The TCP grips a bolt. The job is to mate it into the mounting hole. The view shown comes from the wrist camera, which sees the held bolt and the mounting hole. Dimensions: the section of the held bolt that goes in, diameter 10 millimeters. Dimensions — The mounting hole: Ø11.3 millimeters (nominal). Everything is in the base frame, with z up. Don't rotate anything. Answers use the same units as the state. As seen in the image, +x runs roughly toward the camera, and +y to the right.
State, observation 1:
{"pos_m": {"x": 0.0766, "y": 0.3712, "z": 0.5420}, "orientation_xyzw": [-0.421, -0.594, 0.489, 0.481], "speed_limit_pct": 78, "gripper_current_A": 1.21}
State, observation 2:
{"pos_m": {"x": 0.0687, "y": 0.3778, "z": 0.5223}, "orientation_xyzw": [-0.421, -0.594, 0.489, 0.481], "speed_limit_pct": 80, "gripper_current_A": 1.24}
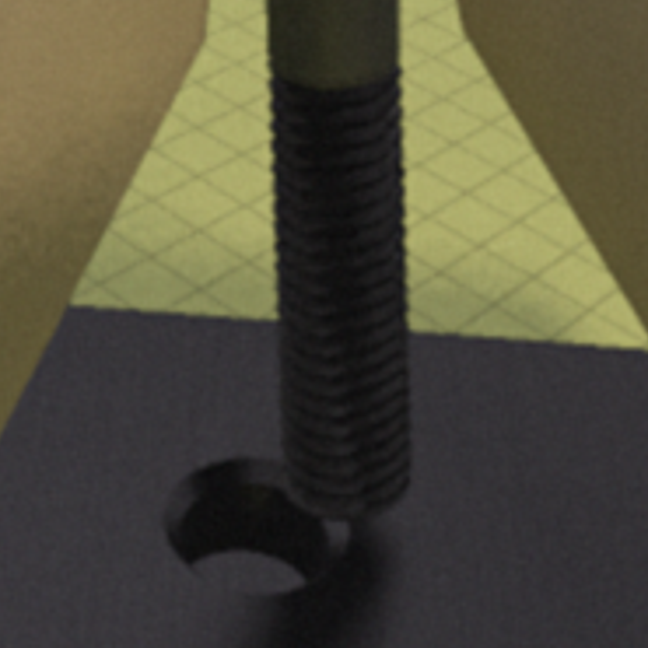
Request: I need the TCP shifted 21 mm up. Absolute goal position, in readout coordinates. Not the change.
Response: {"x": 0.0687, "y": 0.3778, "z": 0.5433}

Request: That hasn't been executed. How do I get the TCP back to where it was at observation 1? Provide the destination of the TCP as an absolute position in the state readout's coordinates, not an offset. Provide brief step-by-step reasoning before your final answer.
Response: Now at {"x": 0.0687, "y": 0.3778, "z": 0.5223}
Move by {"x": 0.0079, "y": -0.0066, "z": 0.0197}
x: 0.0687 + 0.0079 = 0.0766
y: 0.3778 - 0.0066 = 0.3712
z: 0.5223 + 0.0197 = 0.5420
Final answer: {"x": 0.0766, "y": 0.3712, "z": 0.5420}
